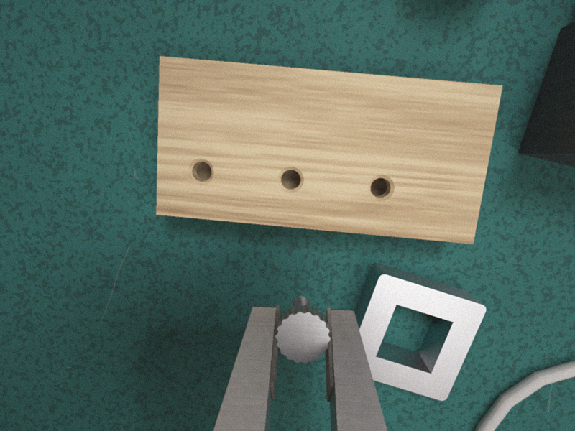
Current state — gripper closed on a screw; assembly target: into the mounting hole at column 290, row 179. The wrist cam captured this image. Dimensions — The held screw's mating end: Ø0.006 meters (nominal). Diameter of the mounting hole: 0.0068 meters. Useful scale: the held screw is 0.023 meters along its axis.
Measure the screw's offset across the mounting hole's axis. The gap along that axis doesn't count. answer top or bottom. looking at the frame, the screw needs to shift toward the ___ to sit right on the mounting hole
top
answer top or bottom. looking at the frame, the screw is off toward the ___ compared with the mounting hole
bottom
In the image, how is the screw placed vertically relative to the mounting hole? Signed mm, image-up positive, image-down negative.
-40.5 mm
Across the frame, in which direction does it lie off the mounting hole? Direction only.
right
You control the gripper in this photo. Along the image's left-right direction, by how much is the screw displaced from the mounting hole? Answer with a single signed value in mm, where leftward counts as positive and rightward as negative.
-3.8 mm
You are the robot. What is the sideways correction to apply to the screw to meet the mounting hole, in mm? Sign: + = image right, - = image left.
-3.8 mm
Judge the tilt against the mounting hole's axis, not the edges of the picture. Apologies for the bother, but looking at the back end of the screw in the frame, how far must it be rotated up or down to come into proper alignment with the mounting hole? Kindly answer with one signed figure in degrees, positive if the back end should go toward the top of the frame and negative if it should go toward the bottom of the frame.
-3°
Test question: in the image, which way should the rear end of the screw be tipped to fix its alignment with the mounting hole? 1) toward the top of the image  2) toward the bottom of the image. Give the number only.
2
